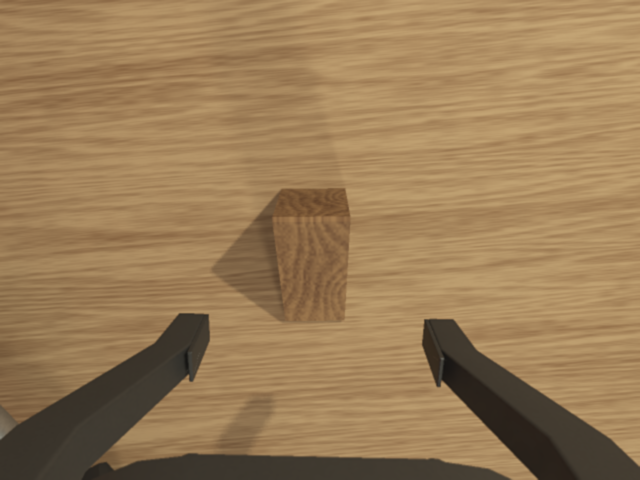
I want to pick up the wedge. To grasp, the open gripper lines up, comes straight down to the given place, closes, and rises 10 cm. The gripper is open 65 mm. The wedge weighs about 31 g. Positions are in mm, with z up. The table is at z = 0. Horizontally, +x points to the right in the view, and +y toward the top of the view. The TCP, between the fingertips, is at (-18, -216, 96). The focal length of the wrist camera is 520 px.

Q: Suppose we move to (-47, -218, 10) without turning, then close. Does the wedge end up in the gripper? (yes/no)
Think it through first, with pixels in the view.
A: Open fingertips: (184, 241) and (325, 244)
Their height above the table: 10 mm
Way in: a finger hits the wedge at (330, 254).
Answer: no
